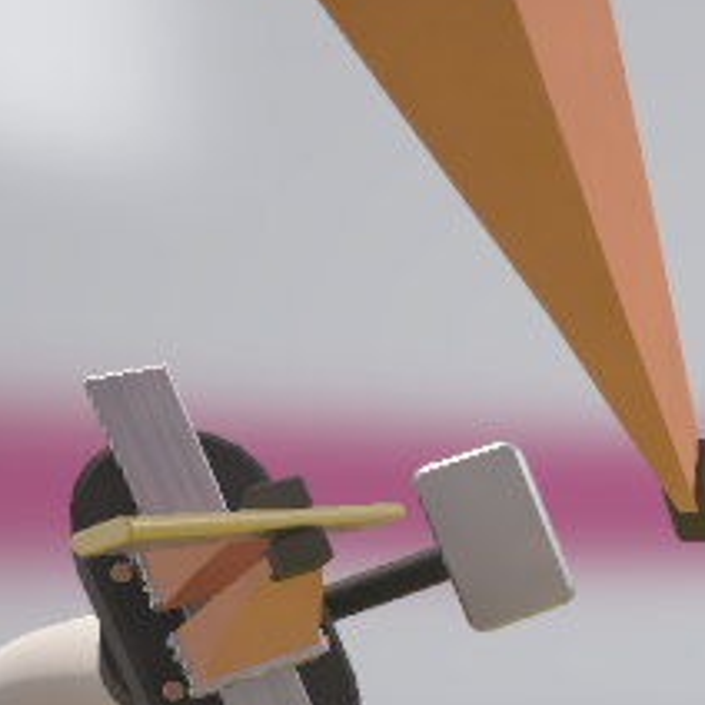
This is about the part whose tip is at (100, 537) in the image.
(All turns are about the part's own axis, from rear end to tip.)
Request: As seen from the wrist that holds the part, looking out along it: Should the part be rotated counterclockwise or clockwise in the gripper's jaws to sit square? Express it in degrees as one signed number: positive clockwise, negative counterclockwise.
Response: 0
